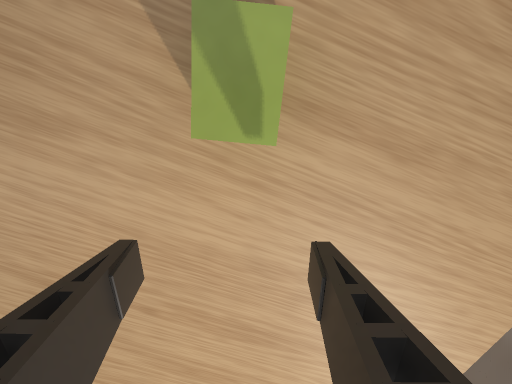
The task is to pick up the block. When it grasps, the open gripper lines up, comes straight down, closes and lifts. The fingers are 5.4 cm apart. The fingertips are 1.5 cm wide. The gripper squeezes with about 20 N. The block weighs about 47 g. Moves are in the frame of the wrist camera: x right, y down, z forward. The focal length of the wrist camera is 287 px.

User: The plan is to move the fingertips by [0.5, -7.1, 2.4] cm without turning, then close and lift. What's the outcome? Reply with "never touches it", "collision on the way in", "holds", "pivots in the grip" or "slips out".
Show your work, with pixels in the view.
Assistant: Open fingertips: [178, 71] and [311, 71]
Their height above the table: 1.4 cm
Way in: clear.
The fingers overlap it by 2.5 cm from their tips.
Width at the pads: 3.1 cm
Once gripped, the pads press on it head-on.
Weight: about 47 g
Center of mass: [241, 76], 0.2 cm horizontally from the middle of where it's gripped
The pads can hold that.
Answer: holds

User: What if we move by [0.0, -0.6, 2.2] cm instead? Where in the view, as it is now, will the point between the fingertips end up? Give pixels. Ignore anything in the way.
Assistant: [231, 232]

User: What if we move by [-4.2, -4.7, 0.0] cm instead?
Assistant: [93, 115]

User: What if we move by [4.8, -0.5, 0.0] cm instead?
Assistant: [373, 243]

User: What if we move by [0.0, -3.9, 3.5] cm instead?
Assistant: [233, 154]

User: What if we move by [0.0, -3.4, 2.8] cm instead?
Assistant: [232, 163]

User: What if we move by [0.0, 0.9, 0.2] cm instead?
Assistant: [225, 285]
